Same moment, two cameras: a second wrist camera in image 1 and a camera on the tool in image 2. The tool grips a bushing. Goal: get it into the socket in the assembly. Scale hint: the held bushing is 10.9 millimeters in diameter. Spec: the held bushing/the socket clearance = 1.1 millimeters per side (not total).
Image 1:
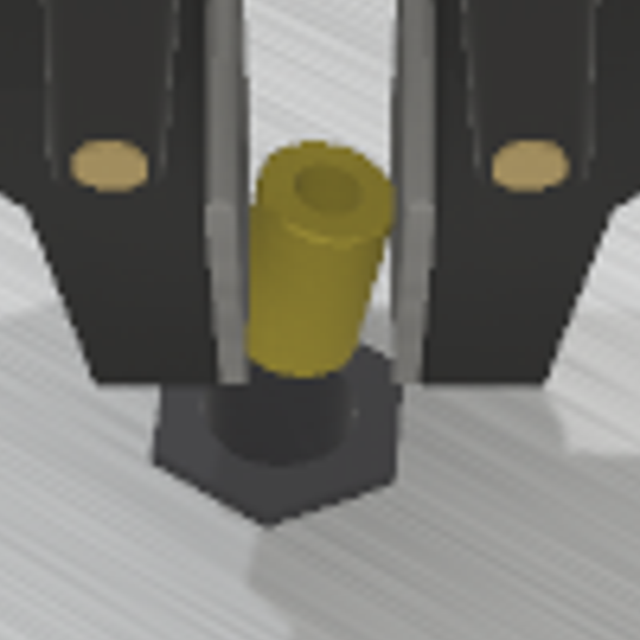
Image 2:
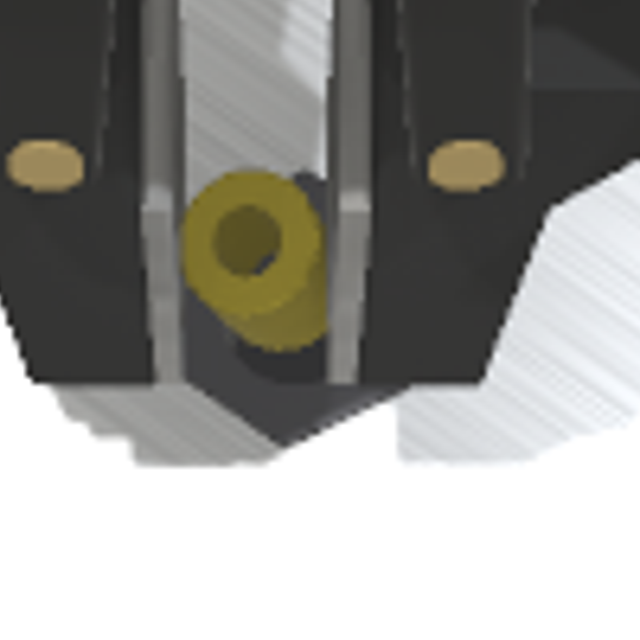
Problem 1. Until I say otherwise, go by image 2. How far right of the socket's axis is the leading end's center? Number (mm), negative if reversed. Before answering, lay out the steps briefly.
Leading end at [283, 283], socket at [295, 308]
Gap along the axis ≈ 9.6 mm
Pushed straight in, it lands at [285, 307]
Its miss has a component of 10.4 px left
Scale that way ≈ 11.66 px/mm
Offset = 10.4 / 11.66 = 0.9 mm
Answer: -0.9

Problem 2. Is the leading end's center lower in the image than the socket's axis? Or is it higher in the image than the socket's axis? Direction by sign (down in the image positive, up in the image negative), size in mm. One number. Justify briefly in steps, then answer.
Leading end at [283, 283], socket at [295, 308]
Gap along the axis ≈ 9.6 mm
Pushed straight in, it lands at [285, 307]
Its miss has a component of 0.3 px up in the image
Scale that way ≈ 11.82 px/mm
Offset = 0.3 / 11.82 = 0.0 mm
Answer: 0.0

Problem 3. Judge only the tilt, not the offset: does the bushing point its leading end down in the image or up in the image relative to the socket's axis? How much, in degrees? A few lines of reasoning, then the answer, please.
Leading end at [283, 283]
10 mm back along its center line: [258, 255]
If it were straight, that would be at [280, 254]
The difference has a component of 0.0 px down in the image
At about 13.19 px/mm, that's 0.0 / 13.19 = 0.0 mm
Its back end leans asin(0.0 / 10) = 0° that way
Answer: 0°

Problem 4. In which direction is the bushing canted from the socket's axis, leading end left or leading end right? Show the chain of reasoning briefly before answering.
Leading end at [283, 283]
10 mm back along its center line: [258, 255]
If it were straight, that would be at [280, 254]
The difference has a component of 21.7 px left
At about 12.99 px/mm, that's 21.7 / 12.99 = 1.7 mm
Its back end leans asin(1.7 / 10) = 10° that way, so its leading end points right
Answer: right
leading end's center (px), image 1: [292, 325]
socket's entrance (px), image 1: [279, 406]
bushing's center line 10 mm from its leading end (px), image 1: [317, 233]
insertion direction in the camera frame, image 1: [-0.03, 0.50, 0.87]
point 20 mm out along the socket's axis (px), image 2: [292, 253]
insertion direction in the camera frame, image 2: [0.03, -0.06, 1.00]
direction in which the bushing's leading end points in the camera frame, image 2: [0.20, -0.06, 0.98]
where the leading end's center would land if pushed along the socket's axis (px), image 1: [290, 407]
